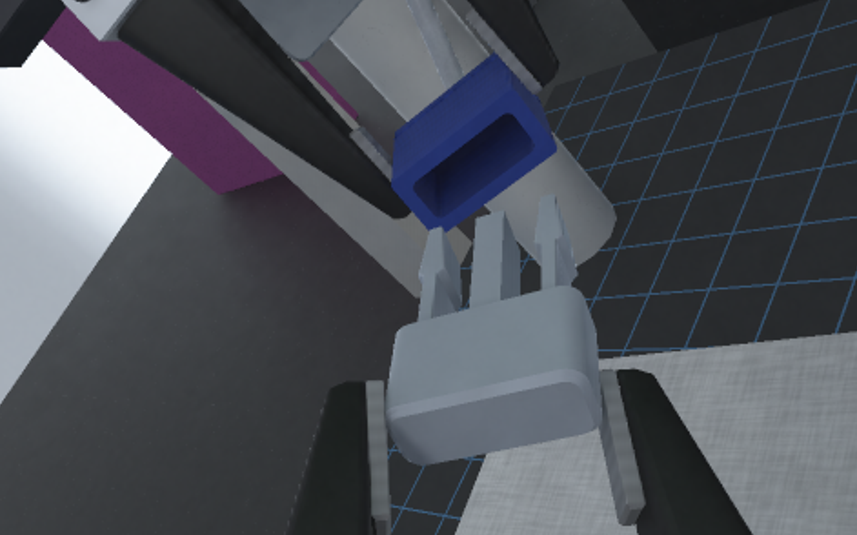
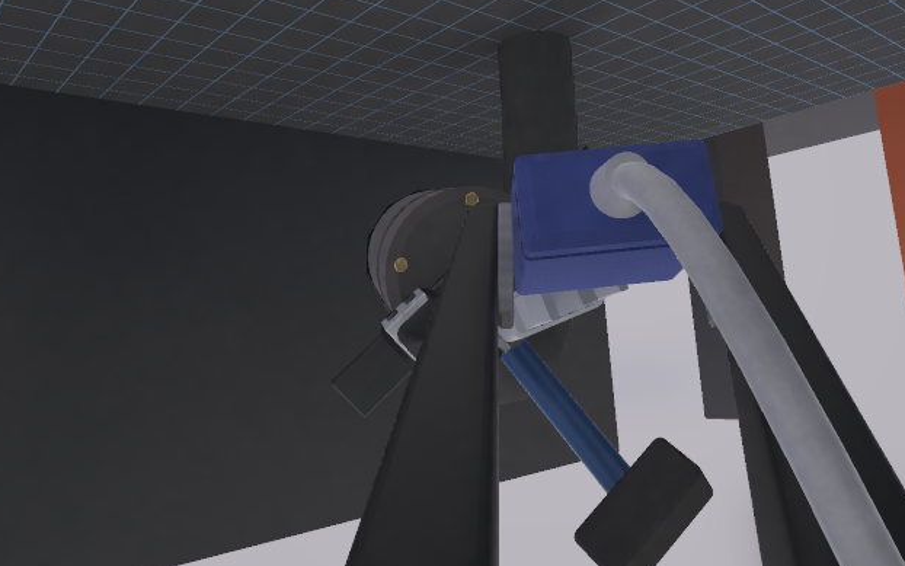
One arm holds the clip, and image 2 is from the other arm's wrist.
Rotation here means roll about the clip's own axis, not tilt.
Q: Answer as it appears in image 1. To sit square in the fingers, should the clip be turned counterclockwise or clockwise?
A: Clockwise
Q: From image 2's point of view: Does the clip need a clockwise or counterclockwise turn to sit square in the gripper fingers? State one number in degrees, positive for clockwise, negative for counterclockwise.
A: -22
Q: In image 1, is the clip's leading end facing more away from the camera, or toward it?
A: Away
